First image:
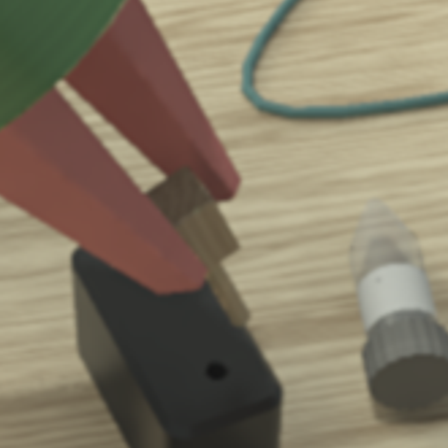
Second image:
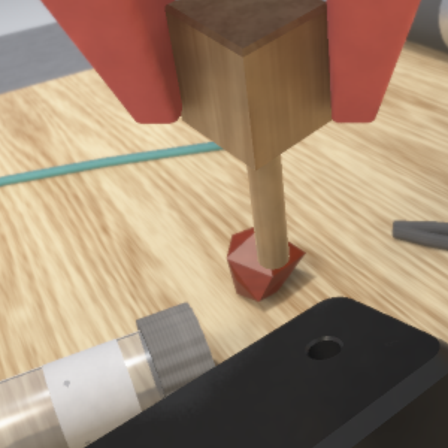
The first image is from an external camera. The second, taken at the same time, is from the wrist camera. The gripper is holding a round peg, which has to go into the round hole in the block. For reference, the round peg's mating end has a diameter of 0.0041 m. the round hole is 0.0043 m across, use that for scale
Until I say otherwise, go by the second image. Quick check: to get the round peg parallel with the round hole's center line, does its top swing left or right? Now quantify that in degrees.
5 degrees left
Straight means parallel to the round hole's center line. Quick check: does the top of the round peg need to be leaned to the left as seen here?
Yes.
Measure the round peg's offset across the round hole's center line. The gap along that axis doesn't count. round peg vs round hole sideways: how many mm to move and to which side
3.9 mm, right
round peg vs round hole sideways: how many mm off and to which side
3.9 mm, left
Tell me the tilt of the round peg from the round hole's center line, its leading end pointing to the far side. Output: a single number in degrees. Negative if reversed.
20
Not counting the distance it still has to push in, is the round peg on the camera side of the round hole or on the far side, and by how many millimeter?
On the far side, 4.1 mm.
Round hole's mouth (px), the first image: [216, 370]
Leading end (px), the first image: [241, 317]
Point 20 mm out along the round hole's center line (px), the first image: [217, 305]
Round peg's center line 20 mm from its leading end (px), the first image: [205, 255]
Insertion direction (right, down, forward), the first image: [0.04, 0.62, 0.78]
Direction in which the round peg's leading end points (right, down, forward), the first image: [0.38, 0.56, 0.74]
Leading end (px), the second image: [273, 257]
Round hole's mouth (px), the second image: [323, 347]
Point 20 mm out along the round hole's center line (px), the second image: [296, 212]
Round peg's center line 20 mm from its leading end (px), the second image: [261, 138]
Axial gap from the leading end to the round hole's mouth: 12.5 mm
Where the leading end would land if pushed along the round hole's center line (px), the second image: [291, 337]
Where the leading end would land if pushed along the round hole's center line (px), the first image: [240, 357]
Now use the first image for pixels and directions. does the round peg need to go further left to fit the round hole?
yes
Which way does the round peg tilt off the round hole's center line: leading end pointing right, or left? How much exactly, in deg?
20 degrees right
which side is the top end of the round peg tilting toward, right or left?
left
